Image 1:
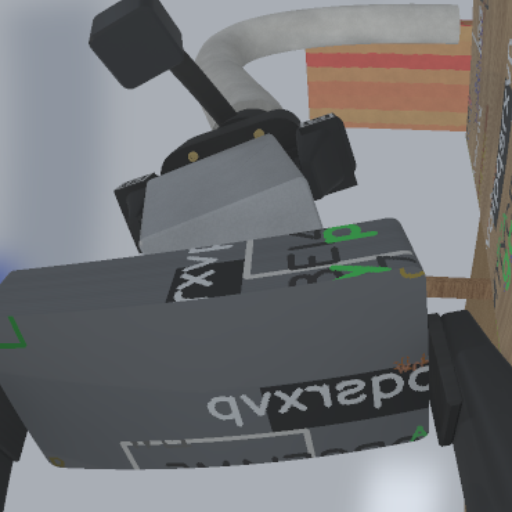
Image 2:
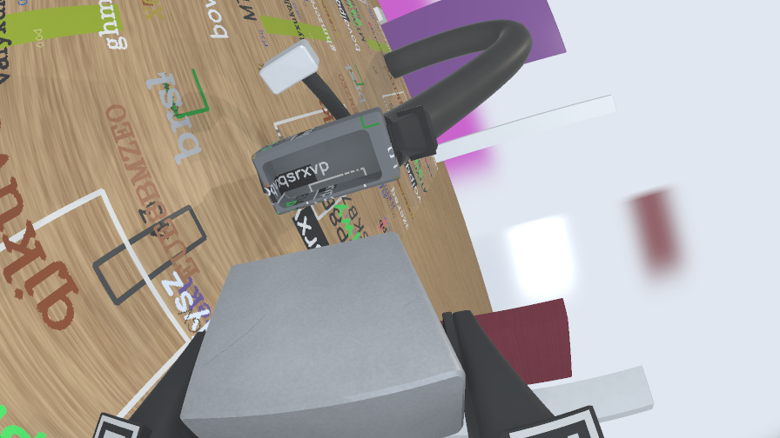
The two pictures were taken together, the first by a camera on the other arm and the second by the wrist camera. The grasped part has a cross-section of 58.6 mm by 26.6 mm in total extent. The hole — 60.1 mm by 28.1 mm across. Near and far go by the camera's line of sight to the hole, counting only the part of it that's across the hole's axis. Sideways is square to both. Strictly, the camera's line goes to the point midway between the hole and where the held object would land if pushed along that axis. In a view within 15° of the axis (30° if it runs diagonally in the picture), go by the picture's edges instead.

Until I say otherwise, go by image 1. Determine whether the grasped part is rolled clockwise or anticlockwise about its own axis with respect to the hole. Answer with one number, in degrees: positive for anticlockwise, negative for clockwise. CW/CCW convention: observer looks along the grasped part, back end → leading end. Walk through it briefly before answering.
Across its leading end, its midline runs from (155, 274) to (315, 211)
Matched to the hole, that would run from (150, 263) to (318, 223)
So it's rolled about 9° clockwise
=> -9
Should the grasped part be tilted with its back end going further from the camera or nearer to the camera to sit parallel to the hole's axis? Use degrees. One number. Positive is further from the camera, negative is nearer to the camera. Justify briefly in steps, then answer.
Leading end at (234, 243)
50 mm back along its center line: (221, 191)
If it were straight, that would be at (244, 187)
The difference has a component of 6.8 px further from the camera
At about 2.23 px/mm, that's 6.8 / 2.23 = 3.0 mm
Its back end leans asin(3.0 / 50) = 3° that way, so its leading end points nearer to the camera
=> -3
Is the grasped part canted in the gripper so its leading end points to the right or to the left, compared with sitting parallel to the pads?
Right
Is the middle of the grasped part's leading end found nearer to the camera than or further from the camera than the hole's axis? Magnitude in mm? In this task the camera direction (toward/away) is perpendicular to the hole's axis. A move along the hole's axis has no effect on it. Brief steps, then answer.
Image 1: leading end at (234, 243), hole at (222, 334)
Image 2: leading end at (319, 280), hole at (320, 170)
Let g be the gap along the axis, d the offset away from image 1's camera, and s the offset to the right in image 1
s ≈ -0.3 mm
In image 1 it looks 30.0 mm out along the axis: 0.62 g - 0.78 d = 30.0
In image 2 it looks 17.4 mm across the axis (right is positive): 0.93 d - 0.36 s = 17.4
Solving: g = 71.8 mm, d = 18.6 mm
=> 18.6 mm further
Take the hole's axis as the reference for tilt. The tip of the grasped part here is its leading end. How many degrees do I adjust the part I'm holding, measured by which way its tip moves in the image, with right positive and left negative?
-11°
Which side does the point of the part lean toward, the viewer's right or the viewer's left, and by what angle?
The viewer's right, 11°
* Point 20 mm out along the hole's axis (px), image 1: (230, 279)
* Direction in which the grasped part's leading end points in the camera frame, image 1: [0.21, 0.29, -0.93]
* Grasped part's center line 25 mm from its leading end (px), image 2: (321, 330)
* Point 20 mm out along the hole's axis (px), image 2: (312, 185)
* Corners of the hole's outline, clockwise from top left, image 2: (260, 164), (366, 127), (383, 178), (281, 209)
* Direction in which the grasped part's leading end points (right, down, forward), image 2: [-0.19, -0.40, 0.90]
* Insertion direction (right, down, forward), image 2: [-0.01, -0.47, 0.89]
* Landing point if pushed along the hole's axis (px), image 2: (343, 196)
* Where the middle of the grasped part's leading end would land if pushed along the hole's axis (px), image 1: (210, 400)
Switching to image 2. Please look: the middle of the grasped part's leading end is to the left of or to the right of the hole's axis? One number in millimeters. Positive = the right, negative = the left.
16.5
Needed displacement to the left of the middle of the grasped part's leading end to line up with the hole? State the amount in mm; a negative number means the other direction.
16.5
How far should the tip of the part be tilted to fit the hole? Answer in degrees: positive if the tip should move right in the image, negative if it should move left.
+8°
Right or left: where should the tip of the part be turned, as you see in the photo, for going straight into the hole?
right
